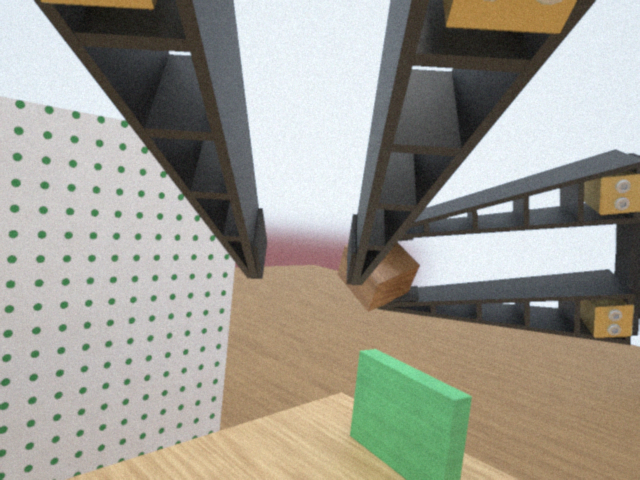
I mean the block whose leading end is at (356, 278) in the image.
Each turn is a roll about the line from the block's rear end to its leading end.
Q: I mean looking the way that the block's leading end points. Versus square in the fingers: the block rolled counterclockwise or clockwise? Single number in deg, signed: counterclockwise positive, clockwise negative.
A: +31

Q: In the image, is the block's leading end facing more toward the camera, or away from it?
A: toward
